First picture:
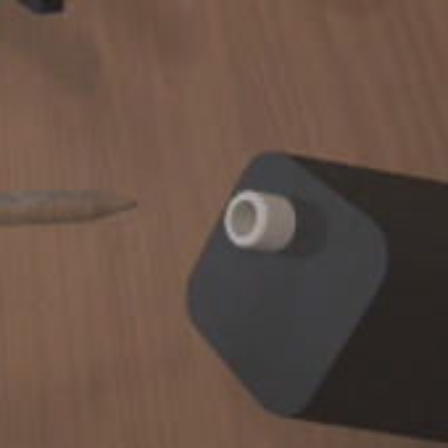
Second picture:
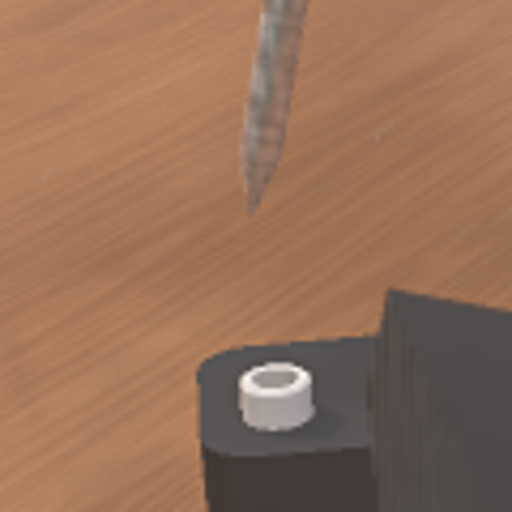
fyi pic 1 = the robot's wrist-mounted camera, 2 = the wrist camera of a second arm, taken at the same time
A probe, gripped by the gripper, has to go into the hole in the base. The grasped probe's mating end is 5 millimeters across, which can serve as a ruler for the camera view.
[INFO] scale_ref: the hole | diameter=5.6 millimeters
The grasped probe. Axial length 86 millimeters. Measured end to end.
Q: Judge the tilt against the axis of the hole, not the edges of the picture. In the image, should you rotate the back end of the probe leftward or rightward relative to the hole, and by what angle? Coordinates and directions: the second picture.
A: Leftward, 14°
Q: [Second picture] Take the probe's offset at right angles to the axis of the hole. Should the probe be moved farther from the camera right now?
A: No
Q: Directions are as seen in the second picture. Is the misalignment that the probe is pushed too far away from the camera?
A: Yes
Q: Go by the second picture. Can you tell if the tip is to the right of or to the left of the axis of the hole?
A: left
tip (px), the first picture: (137, 203)
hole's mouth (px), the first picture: (243, 218)
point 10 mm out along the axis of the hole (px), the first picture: (180, 207)
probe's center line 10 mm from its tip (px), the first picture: (67, 206)
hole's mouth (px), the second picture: (275, 378)
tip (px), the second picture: (250, 214)
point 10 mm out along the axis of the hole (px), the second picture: (268, 300)
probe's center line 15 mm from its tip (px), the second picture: (271, 88)
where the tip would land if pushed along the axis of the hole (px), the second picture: (262, 364)
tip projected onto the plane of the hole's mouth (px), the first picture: (263, 225)
